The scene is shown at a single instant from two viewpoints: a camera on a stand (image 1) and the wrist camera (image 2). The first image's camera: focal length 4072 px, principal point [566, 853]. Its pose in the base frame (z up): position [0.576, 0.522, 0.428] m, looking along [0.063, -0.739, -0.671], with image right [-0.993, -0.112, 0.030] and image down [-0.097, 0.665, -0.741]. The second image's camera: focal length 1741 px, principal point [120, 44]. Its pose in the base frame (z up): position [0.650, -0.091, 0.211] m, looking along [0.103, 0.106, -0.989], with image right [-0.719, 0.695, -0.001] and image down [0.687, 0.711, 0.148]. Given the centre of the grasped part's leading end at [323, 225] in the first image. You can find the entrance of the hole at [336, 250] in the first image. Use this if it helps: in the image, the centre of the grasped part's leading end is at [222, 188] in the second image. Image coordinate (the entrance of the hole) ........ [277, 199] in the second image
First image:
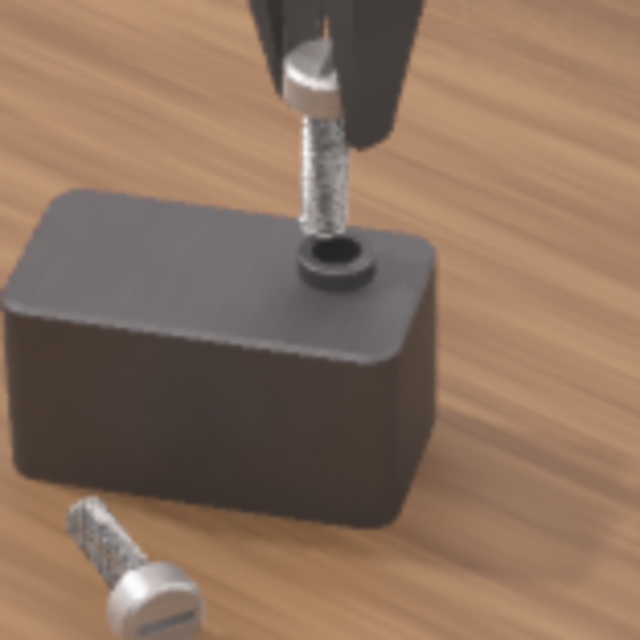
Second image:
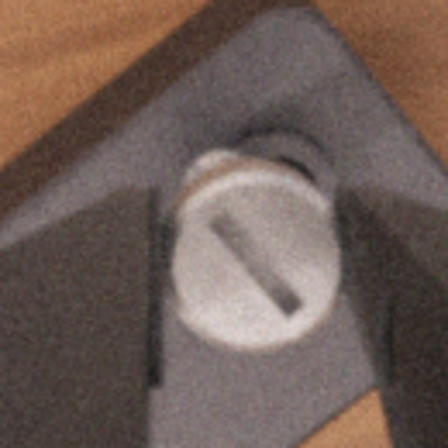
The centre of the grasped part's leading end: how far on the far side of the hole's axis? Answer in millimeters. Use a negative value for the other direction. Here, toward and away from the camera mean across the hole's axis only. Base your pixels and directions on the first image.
+5.4

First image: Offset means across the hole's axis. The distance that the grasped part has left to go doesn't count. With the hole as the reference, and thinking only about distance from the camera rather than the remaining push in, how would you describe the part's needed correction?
Closer to the camera

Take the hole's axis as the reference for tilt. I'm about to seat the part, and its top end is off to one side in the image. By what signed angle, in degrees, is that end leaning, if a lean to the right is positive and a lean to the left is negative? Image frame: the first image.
3°

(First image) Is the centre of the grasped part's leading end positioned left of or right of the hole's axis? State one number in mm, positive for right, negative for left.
-2.3

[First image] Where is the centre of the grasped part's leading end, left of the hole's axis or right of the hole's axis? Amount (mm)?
Left, 2.3 mm
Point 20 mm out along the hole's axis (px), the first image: [335, 149]
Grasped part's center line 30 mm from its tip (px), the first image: [330, 71]
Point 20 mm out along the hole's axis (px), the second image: [297, 251]
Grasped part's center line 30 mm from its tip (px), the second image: [254, 258]
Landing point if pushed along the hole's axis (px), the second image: [221, 185]
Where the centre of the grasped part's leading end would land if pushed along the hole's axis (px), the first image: [323, 232]

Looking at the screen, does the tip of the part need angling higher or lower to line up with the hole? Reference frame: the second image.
Higher
